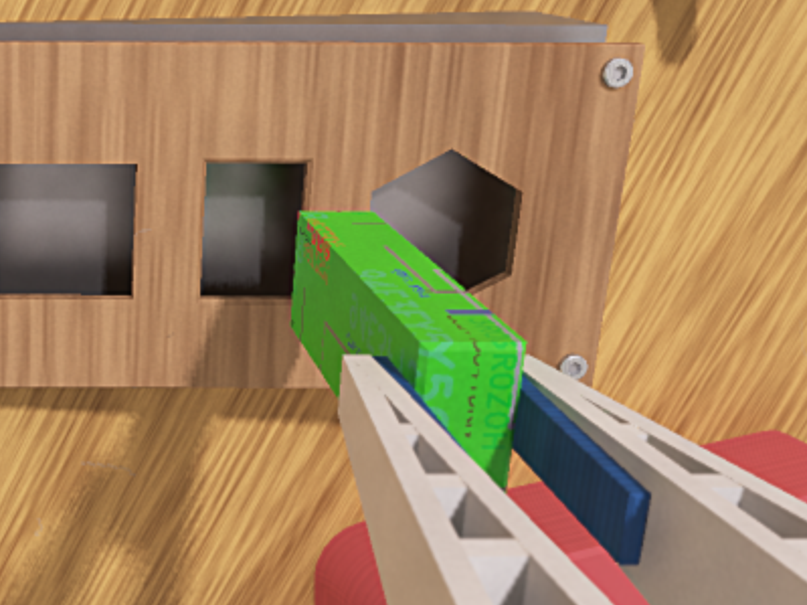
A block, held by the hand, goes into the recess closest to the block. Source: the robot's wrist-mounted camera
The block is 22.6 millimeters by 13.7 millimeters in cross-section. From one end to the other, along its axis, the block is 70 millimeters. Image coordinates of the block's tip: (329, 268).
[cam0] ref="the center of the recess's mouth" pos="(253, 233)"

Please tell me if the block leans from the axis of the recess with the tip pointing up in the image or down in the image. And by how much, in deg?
0°
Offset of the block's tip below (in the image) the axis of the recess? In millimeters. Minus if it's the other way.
0.3
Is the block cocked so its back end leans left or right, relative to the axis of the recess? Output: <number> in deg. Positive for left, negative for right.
0
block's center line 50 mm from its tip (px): (416, 367)
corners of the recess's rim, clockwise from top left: (207, 163), (308, 163), (298, 301), (200, 300)
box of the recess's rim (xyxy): [200, 163, 308, 301]
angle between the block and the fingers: 0°
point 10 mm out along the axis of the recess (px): (263, 246)
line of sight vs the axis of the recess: 19°
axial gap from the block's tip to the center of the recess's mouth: 23.6 mm
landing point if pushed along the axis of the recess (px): (300, 234)
